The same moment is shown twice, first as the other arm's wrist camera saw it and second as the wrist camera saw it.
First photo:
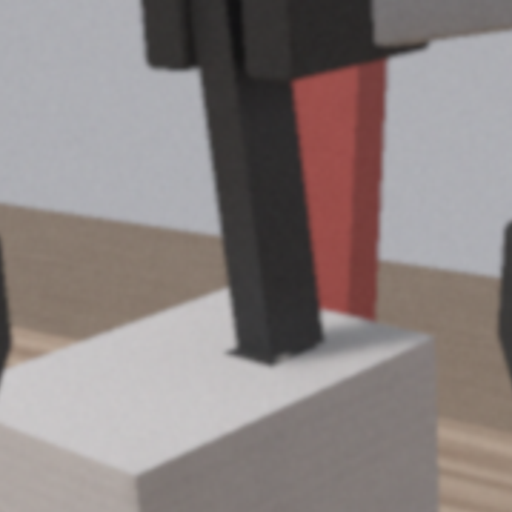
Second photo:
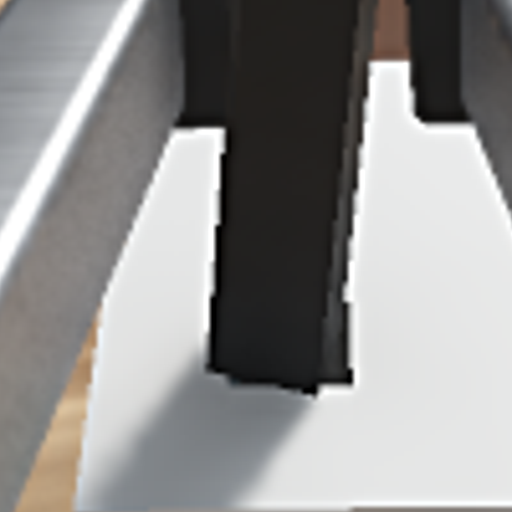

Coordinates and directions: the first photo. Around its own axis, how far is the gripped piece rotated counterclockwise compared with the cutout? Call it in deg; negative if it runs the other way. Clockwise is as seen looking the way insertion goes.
-12.8

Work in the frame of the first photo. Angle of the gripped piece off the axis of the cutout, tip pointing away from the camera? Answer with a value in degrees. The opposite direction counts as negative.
-4.5

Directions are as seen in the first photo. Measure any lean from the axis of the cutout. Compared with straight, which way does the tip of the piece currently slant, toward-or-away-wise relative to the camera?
Toward the camera

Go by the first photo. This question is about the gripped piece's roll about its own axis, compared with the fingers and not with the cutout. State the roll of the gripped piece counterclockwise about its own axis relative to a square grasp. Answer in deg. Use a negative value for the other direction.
-12.9

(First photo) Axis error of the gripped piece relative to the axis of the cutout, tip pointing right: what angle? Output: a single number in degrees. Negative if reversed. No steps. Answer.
3.8

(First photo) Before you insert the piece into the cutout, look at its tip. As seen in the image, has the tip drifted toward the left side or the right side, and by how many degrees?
The right side, 3.8 degrees

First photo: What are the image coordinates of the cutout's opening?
[270, 350]

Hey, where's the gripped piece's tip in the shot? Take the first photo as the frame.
[280, 345]

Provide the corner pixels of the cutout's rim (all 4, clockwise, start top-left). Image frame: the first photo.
[221, 353], [268, 334], [318, 347], [271, 367]

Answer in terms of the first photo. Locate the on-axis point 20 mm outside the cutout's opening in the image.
[260, 200]

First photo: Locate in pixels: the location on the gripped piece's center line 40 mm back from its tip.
[240, 33]

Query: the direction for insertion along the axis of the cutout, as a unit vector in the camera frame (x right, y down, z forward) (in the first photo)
[0.06, 0.95, 0.29]

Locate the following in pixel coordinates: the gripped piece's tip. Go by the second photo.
[275, 345]

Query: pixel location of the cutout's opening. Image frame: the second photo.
[291, 344]

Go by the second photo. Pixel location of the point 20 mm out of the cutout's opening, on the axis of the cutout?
[282, 121]

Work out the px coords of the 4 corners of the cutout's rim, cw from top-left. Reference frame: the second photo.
[233, 304], [350, 302], [352, 386], [228, 387]

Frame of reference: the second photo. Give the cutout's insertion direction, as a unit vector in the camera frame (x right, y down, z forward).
[0.03, 0.89, 0.46]

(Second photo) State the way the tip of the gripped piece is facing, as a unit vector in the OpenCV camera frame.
[-0.08, 0.88, 0.47]

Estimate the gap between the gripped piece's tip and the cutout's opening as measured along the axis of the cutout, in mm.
0.6 mm

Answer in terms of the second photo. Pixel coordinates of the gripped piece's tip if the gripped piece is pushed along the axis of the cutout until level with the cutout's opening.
[275, 351]

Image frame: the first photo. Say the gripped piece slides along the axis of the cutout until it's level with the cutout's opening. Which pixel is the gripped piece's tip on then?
[280, 350]
